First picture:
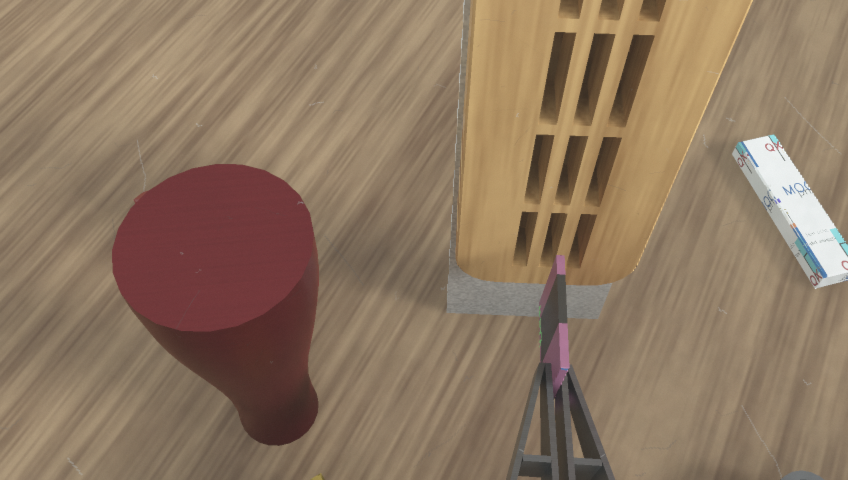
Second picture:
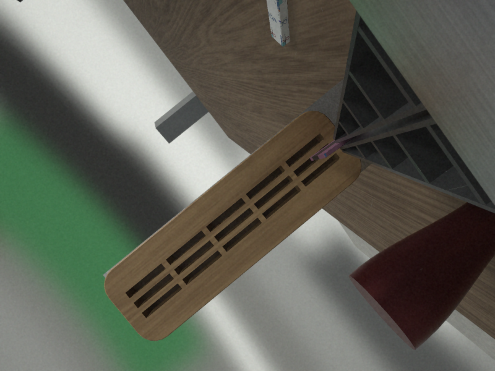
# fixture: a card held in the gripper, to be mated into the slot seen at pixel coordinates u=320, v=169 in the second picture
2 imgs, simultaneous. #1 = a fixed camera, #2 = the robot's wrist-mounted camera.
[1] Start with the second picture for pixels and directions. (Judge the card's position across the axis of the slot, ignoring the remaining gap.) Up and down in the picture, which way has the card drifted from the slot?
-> Up
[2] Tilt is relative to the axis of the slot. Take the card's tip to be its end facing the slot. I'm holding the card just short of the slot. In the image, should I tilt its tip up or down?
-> Down
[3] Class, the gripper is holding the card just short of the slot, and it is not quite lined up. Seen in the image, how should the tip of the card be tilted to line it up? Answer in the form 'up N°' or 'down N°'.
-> down 2°
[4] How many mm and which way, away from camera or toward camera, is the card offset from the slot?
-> 6.6 mm away from the camera.
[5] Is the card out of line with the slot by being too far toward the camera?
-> No
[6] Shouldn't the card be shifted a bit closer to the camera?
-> Yes
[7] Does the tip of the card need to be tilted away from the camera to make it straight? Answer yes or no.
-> no
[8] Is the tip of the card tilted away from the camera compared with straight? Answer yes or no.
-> yes
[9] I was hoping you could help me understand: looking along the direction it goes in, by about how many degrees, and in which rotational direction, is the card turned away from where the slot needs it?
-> 4° clockwise
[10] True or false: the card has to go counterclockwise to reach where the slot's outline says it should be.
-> True.
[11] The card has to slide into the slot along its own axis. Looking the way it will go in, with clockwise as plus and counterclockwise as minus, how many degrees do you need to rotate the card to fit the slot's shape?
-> -4°
